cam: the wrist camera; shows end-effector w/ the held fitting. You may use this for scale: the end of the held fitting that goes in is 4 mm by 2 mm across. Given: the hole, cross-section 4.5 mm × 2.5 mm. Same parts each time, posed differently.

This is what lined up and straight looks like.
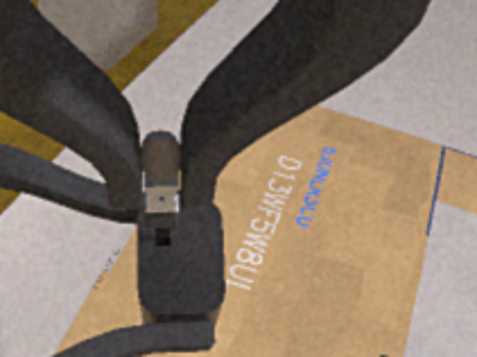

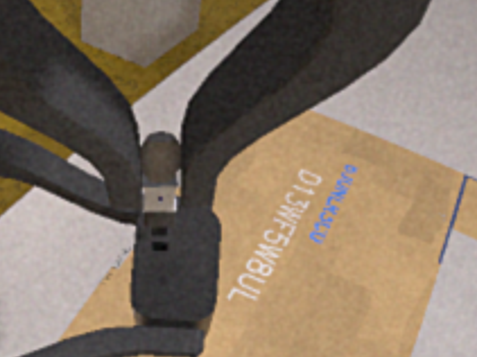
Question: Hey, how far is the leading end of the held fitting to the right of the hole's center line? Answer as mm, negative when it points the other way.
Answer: 0

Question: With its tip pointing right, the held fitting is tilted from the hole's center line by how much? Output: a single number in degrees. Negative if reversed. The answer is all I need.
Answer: -1

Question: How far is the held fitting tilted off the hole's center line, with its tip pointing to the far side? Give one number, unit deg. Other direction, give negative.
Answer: +1

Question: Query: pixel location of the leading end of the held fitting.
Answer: (159, 232)

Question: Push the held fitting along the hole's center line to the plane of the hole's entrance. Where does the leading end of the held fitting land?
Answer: (159, 242)

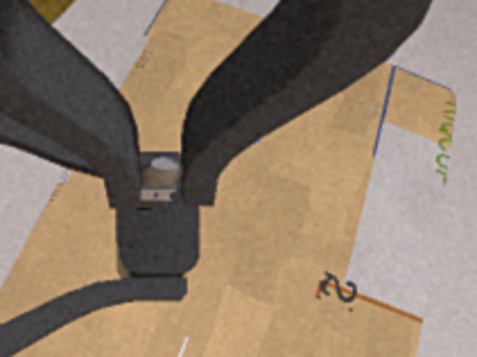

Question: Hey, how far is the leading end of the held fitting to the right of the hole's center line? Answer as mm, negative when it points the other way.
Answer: 0

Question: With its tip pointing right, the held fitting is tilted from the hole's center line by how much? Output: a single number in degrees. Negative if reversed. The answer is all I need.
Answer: +1

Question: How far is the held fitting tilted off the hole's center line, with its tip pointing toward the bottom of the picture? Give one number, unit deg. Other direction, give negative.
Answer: -3

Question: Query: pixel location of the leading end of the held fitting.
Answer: (148, 204)

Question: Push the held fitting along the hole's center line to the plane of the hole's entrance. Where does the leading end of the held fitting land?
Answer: (143, 217)

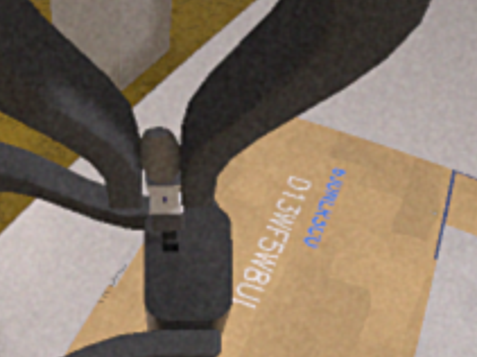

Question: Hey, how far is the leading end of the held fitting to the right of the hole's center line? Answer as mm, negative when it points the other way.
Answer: 0

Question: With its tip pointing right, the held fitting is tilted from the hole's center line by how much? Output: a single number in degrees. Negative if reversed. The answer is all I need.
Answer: +2

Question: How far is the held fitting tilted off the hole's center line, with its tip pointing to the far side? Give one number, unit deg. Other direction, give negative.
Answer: 0

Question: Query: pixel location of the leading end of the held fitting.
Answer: (170, 238)

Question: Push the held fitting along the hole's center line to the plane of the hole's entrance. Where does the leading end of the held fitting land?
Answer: (170, 243)

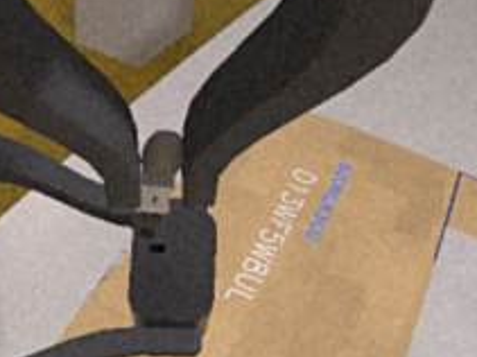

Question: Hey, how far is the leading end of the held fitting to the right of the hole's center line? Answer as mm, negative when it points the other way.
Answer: -3

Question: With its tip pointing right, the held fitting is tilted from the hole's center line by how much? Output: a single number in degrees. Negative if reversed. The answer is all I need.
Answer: -5

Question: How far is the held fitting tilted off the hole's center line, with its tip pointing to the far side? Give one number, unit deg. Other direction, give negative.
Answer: 0

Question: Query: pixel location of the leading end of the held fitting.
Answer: (145, 234)

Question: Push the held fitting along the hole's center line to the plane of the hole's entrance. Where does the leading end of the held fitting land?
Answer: (147, 247)

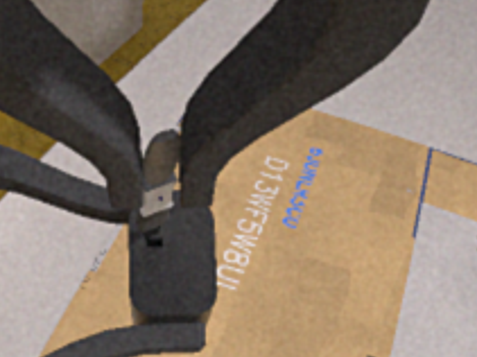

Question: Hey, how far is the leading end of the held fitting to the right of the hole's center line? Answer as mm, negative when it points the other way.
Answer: -1

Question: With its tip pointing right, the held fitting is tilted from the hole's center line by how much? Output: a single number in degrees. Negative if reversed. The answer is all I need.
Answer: -3

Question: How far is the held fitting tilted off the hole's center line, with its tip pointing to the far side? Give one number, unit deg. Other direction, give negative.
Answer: 0

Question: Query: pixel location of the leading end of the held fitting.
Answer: (150, 233)

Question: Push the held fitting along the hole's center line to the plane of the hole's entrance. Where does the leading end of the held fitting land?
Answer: (150, 240)

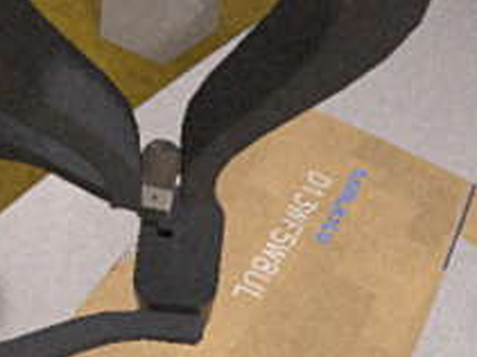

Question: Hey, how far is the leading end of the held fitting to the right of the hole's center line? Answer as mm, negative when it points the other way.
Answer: -3

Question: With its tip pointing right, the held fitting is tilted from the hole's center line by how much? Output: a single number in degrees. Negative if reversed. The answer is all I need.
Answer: -3

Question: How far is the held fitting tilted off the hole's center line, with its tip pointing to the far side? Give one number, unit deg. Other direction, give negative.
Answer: +5

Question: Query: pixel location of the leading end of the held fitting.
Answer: (151, 223)

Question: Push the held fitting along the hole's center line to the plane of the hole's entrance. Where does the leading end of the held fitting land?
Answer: (152, 237)
